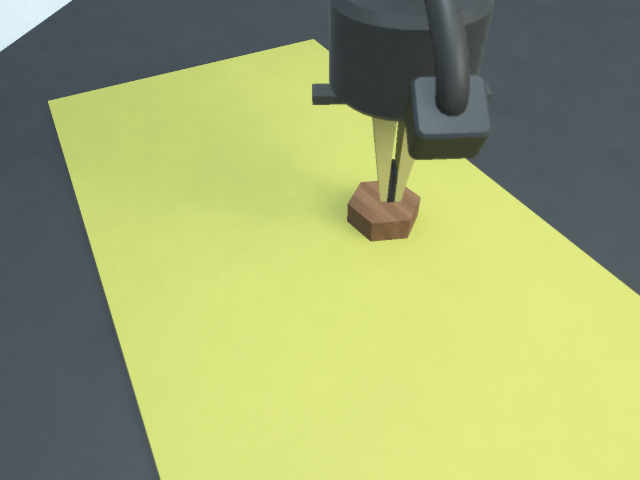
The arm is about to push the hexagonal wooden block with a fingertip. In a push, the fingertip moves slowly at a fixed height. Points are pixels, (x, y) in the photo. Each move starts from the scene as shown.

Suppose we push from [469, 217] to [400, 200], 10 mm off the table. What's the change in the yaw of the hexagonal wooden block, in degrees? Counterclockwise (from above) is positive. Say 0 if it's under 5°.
25

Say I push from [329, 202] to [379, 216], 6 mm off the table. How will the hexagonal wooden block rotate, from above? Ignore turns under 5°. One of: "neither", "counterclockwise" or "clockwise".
counterclockwise

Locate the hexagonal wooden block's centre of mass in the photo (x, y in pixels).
[383, 209]

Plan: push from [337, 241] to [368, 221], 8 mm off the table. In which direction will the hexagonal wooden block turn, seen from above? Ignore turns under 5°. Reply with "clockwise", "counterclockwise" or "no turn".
no turn

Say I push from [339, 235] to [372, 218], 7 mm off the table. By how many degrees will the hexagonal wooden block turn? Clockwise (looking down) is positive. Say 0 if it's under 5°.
0

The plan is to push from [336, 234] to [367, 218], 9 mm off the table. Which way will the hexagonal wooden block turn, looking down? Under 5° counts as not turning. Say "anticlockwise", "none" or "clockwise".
none
